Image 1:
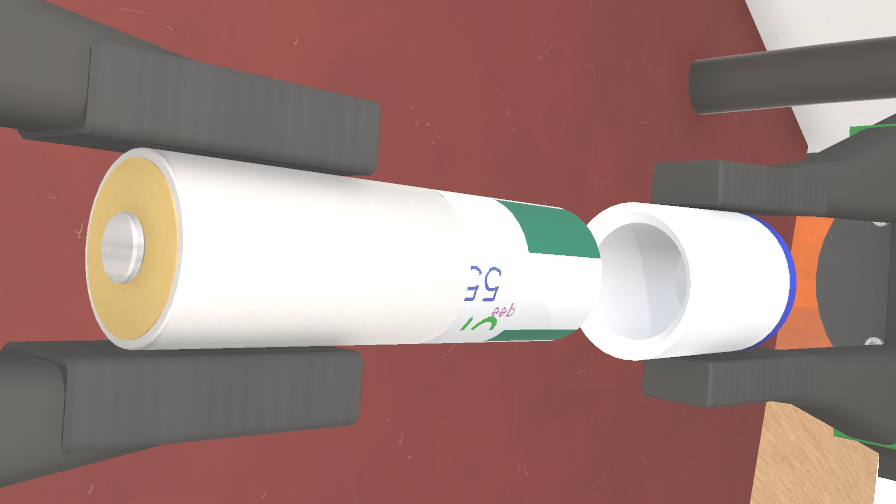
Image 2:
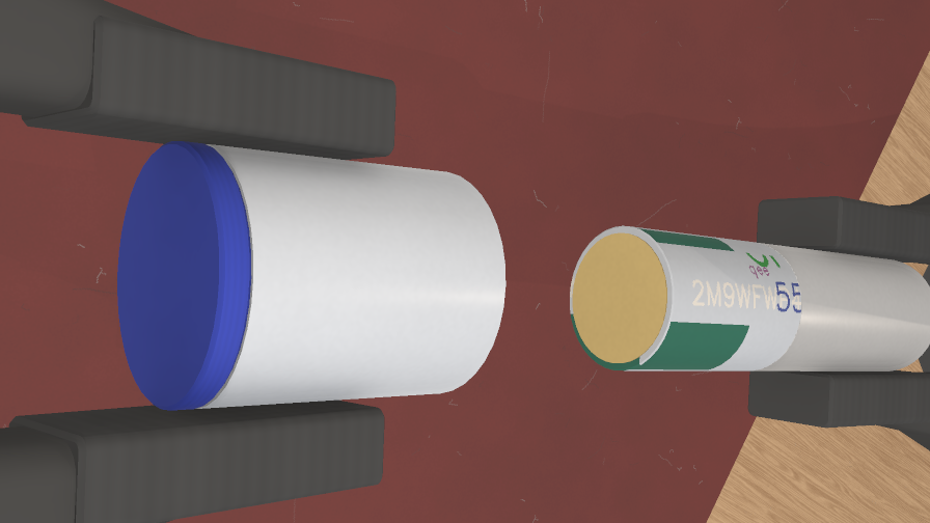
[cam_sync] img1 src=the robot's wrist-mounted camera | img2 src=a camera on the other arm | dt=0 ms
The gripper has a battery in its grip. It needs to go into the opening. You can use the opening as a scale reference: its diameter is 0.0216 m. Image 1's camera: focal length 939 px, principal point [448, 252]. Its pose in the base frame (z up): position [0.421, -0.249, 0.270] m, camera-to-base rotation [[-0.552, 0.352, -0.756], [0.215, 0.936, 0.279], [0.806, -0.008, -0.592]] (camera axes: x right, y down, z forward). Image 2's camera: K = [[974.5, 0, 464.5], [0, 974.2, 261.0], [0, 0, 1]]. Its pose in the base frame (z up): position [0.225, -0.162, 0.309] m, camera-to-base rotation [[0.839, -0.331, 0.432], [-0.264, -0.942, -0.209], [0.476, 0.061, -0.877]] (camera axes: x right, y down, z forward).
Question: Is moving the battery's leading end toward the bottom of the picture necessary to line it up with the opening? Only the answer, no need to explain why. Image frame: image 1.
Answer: yes
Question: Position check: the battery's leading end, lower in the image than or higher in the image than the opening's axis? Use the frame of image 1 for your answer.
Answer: higher
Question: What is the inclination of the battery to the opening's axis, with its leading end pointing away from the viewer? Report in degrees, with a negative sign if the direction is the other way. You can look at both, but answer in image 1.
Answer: +3
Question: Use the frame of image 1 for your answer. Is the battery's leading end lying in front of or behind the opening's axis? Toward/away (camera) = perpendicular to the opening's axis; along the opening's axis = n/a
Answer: in front
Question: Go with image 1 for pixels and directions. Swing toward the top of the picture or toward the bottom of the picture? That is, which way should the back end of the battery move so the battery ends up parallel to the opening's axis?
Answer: down
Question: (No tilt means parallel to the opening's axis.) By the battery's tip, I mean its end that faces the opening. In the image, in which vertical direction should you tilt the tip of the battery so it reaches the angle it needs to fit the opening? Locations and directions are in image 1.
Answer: Up
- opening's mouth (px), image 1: [629, 281]
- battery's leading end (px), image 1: [547, 273]
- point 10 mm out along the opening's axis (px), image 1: [595, 281]
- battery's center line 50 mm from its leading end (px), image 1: [287, 257]
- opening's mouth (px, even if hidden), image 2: [432, 282]
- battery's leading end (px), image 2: [616, 297]
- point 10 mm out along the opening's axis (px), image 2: [491, 283]
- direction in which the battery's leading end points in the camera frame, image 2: [-0.80, -0.07, -0.59]
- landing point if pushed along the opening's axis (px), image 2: [458, 295]
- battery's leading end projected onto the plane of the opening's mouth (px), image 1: [654, 274]
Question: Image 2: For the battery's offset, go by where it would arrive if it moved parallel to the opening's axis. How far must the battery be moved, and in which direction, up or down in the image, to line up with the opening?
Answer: 2 mm up
